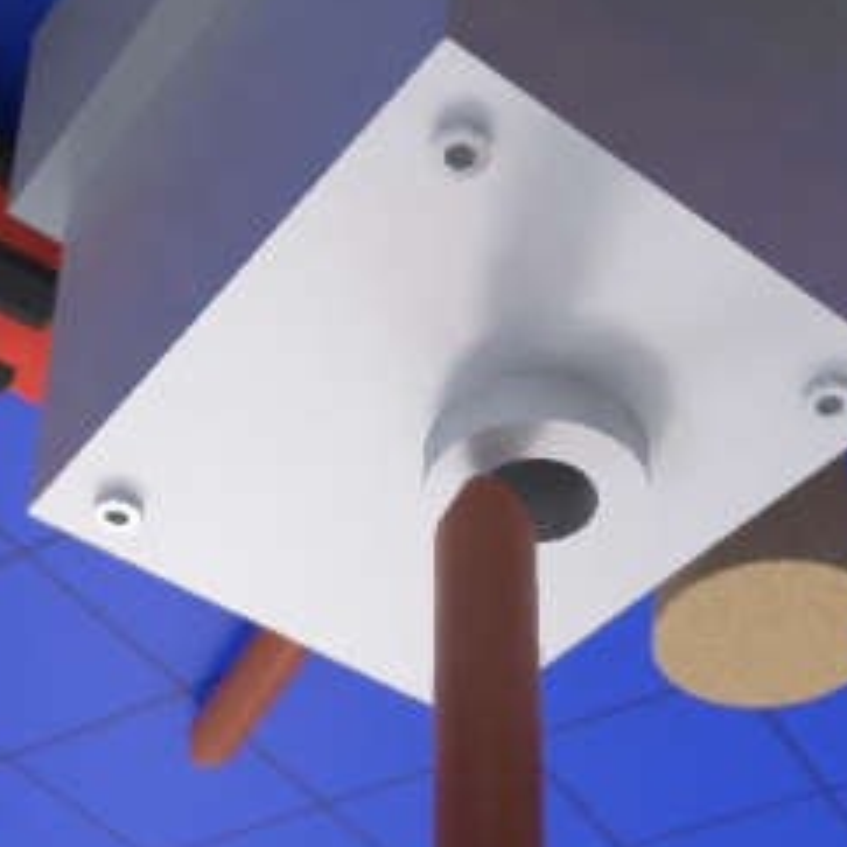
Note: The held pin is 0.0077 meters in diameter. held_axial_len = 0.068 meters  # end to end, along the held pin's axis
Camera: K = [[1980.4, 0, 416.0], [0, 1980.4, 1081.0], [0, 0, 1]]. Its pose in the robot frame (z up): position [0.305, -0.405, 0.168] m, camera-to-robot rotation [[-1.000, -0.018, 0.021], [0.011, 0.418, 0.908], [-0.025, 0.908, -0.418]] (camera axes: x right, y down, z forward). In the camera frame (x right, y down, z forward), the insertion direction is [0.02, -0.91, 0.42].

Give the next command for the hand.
Swing the held pin's tail end 6.3° away from the camera, pivoting on its tip. Shift the held pin 3.9 mm right and 2.7 mm away from the camera. Then push it straight in.
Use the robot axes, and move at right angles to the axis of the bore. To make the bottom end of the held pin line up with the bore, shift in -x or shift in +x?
-x
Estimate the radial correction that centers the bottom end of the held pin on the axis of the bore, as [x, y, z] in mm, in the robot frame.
[-4.0, 2.6, 0.0]
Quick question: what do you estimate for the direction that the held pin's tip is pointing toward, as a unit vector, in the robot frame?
[0.01, 0.11, -0.99]
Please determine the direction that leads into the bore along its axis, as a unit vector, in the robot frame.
[0.00, 0.00, -1.00]
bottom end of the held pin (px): [485, 493]
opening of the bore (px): [536, 501]
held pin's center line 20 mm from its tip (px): [486, 691]
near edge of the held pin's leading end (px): [484, 473]
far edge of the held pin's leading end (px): [485, 512]
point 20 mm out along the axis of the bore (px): [536, 716]
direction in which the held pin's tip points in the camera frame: [0.01, -0.86, 0.52]
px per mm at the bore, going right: 12.9
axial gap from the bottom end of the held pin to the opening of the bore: 1.5 mm
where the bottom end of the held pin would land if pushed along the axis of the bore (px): [485, 478]
